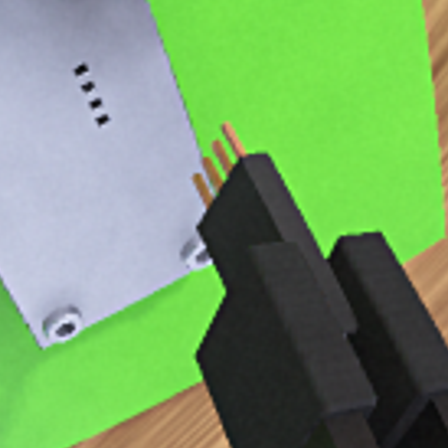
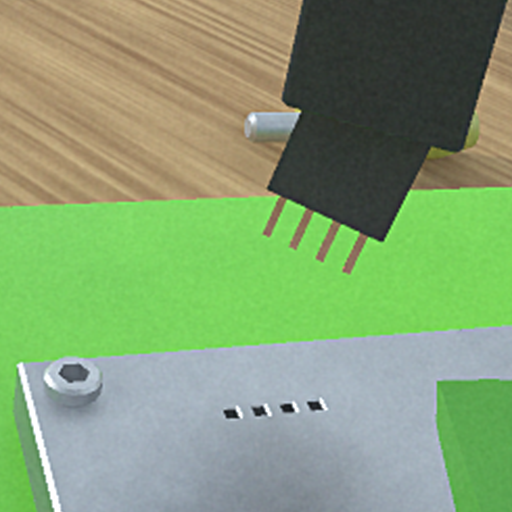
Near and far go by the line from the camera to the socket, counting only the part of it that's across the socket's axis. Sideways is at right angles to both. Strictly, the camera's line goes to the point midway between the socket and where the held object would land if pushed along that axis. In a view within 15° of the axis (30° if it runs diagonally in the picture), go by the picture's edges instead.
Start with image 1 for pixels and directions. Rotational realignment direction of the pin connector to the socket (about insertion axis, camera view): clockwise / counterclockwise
counterclockwise

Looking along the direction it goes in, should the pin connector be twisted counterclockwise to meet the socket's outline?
Yes.

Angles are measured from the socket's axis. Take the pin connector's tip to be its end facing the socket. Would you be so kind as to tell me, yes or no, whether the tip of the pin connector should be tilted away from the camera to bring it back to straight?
Yes

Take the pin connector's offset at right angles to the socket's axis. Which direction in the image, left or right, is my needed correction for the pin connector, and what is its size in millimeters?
Left, 9.4 mm

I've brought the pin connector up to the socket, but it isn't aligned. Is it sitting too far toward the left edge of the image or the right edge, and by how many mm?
The right edge, 9.4 mm

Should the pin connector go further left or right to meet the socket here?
left
